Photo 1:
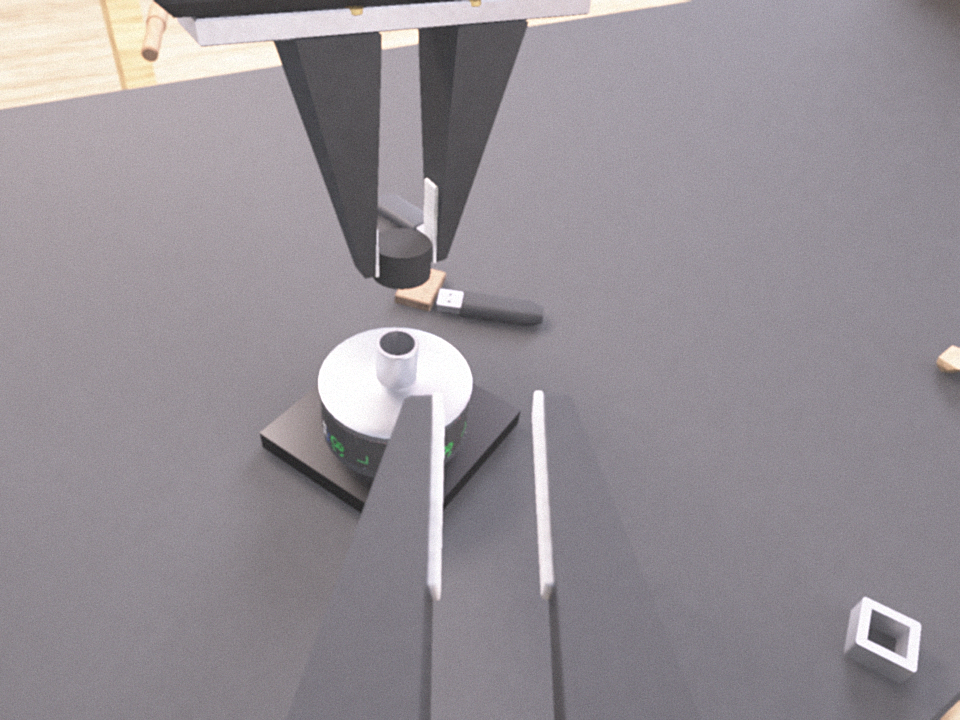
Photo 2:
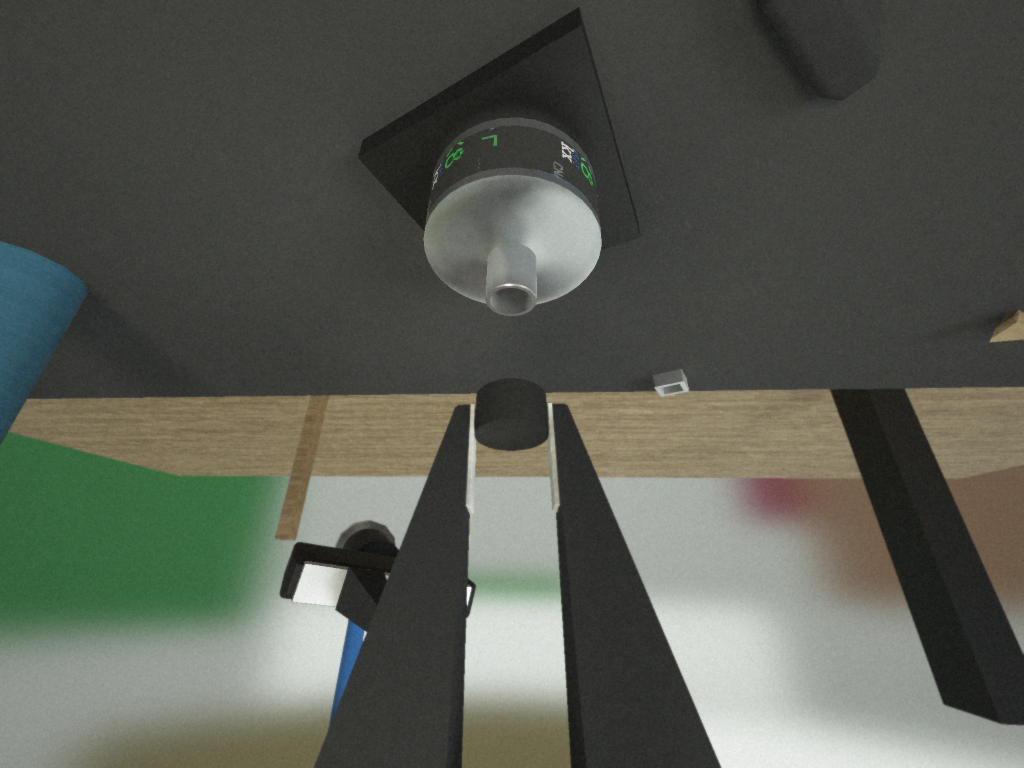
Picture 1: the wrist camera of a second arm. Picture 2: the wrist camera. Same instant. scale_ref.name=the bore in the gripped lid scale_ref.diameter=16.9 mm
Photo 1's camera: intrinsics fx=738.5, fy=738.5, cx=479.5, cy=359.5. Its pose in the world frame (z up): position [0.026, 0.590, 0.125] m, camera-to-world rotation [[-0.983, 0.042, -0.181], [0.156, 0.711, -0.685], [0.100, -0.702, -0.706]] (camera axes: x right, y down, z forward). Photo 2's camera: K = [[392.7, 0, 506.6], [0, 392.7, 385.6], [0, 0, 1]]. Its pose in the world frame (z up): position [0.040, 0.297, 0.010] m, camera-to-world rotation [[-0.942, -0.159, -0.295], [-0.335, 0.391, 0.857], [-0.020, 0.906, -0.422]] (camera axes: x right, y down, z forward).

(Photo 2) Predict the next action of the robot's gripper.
Tilt the gripped lid's back end 7° to the far side, pivoting on its leading end. Move the gripped lid 0.5 mm left and 0.6 mm to the near side. Then guide it straight on.
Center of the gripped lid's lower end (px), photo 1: (401, 274)
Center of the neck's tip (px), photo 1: (397, 343)
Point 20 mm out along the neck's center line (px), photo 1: (398, 302)
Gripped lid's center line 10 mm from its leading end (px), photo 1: (401, 248)
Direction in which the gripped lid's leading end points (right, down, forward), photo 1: [-0.06, 0.79, 0.61]
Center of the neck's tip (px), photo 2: (511, 301)
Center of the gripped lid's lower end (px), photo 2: (511, 397)
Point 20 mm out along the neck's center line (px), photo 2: (510, 356)
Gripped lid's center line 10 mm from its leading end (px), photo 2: (511, 428)
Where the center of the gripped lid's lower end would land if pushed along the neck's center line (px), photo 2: (512, 302)
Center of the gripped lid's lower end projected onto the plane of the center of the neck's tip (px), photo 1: (399, 343)

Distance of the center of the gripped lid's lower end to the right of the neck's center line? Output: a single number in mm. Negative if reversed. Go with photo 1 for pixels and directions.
0.7
